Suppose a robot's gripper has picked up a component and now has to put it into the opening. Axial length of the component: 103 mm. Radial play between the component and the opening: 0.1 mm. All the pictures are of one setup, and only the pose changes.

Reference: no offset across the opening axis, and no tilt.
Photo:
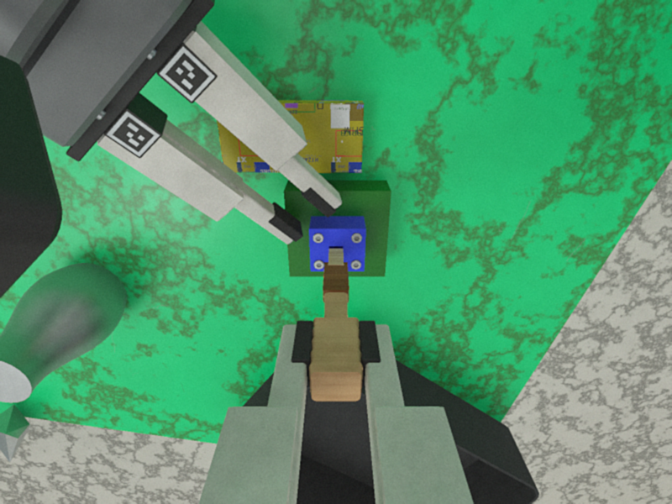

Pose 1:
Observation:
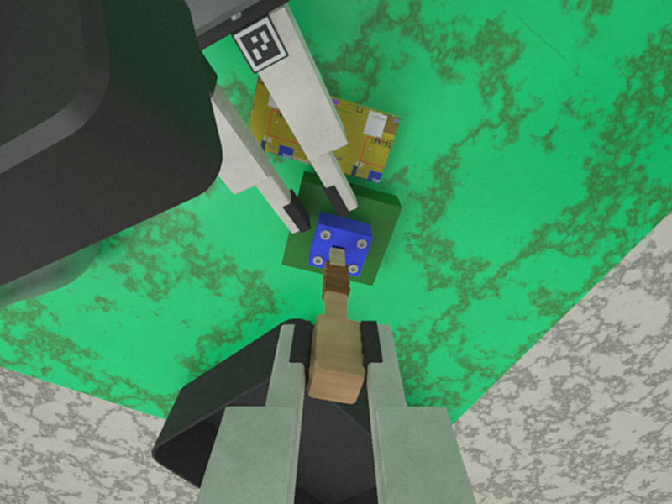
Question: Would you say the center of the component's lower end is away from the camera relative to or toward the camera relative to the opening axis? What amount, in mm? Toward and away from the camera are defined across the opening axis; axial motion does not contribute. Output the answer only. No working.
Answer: toward, 1.9 mm
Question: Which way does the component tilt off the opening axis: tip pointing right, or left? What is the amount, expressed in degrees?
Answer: 0°
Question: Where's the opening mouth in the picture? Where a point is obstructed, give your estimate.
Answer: [337, 252]
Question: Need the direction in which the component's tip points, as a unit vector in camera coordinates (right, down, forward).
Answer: [0.00, -0.47, 0.89]

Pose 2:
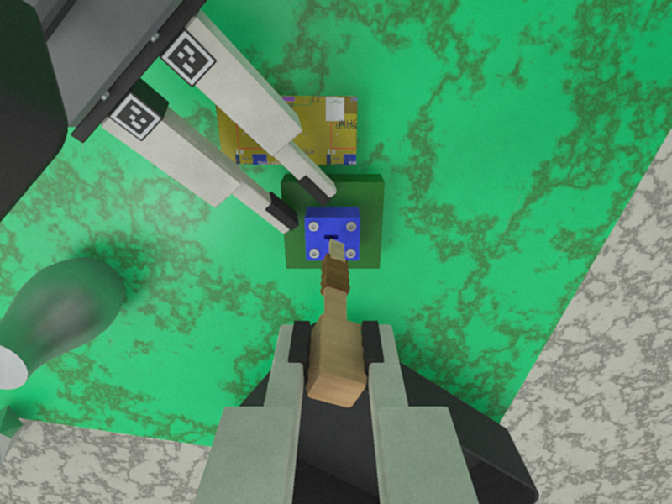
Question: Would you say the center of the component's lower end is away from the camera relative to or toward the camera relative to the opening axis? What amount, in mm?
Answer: toward, 1.1 mm
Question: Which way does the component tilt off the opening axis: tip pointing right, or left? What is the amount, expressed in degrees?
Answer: left, 1°
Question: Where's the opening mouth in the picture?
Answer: [331, 241]
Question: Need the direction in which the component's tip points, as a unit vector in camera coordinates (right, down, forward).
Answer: [-0.01, -0.53, 0.85]

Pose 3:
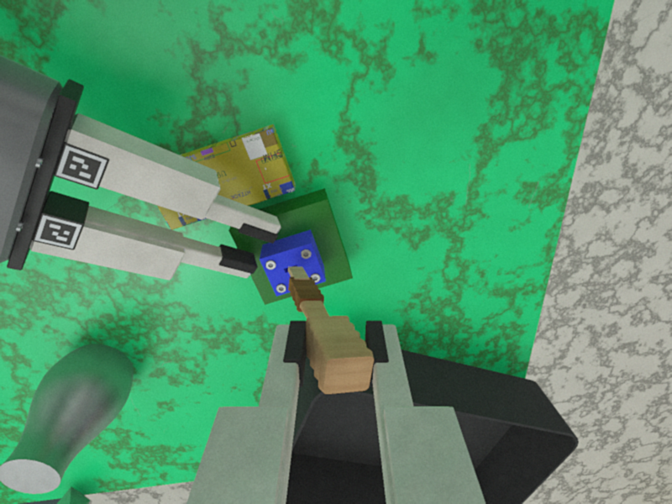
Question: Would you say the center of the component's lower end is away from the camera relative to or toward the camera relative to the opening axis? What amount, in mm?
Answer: toward, 4.2 mm
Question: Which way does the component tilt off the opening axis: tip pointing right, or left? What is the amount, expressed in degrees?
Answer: left, 11°
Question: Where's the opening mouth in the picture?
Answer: [292, 272]
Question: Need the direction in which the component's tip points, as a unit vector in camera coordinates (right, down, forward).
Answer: [-0.29, -0.31, 0.90]

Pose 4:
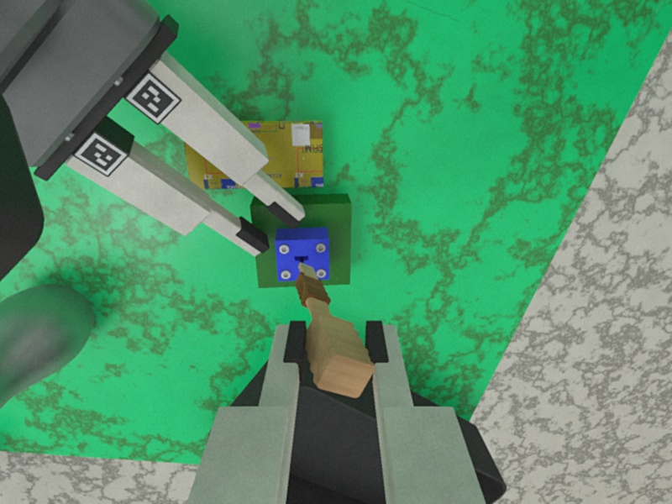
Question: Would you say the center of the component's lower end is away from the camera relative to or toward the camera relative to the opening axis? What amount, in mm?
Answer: toward, 1.1 mm
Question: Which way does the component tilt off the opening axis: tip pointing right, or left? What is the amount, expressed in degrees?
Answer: left, 9°
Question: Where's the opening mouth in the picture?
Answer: [301, 262]
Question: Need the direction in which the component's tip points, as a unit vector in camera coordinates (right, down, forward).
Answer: [-0.23, -0.33, 0.91]
